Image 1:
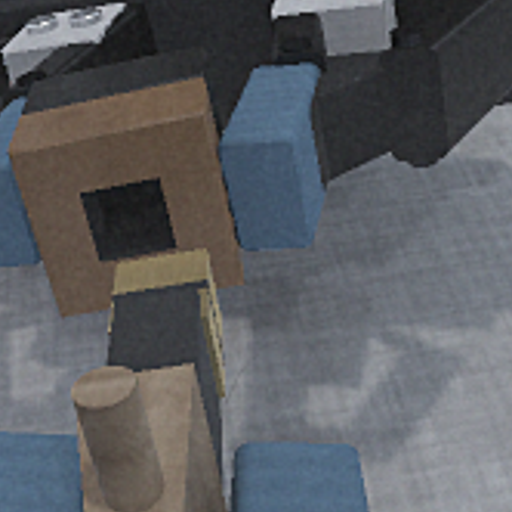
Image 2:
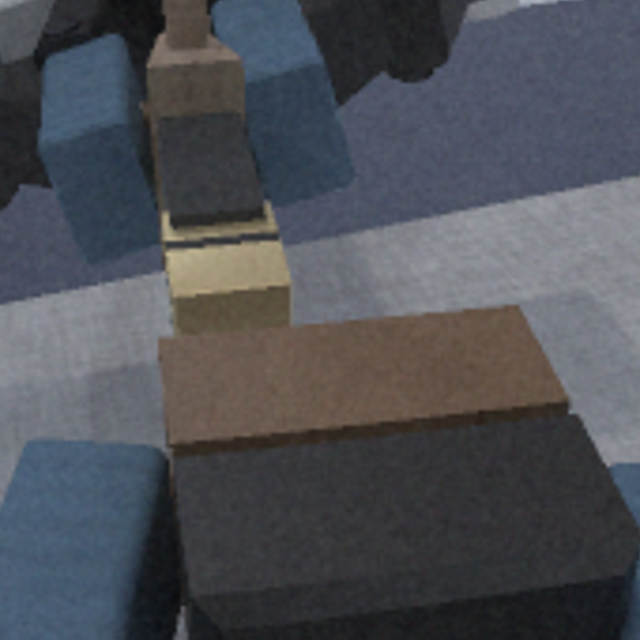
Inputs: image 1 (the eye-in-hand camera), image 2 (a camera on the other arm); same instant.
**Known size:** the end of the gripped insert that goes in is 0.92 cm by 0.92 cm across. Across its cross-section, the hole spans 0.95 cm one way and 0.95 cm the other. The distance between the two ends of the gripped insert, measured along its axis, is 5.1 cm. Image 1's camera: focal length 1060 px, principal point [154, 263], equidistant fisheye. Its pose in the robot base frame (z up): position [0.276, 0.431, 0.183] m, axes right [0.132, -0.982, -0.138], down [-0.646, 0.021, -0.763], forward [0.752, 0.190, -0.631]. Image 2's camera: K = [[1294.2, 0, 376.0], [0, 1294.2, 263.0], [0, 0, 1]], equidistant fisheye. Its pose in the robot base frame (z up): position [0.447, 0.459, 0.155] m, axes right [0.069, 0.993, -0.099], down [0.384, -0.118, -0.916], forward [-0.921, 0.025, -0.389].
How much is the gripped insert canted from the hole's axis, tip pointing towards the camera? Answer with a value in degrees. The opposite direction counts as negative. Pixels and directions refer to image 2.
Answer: -1
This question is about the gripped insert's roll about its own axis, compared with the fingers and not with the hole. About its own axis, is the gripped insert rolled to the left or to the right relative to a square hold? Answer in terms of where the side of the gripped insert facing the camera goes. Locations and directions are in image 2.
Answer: right
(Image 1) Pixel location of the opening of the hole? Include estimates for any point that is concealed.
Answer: [129, 221]
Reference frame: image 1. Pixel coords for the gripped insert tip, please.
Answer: [170, 292]
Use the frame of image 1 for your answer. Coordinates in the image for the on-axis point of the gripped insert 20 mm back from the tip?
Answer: [166, 413]
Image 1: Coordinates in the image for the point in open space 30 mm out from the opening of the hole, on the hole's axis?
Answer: [112, 375]
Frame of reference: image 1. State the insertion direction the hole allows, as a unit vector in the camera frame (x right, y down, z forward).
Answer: [0.03, -0.51, 0.86]
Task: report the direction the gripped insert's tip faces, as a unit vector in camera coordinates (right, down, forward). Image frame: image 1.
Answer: [0.03, -0.50, 0.87]
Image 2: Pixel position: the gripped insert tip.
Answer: [235, 337]
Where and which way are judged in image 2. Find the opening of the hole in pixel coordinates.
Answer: [338, 459]
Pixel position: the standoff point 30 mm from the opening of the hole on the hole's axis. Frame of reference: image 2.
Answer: [276, 241]
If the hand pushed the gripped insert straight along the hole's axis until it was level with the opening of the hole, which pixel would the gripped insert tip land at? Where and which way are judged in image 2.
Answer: [263, 473]
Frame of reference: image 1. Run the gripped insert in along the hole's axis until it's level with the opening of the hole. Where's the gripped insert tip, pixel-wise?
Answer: [172, 216]
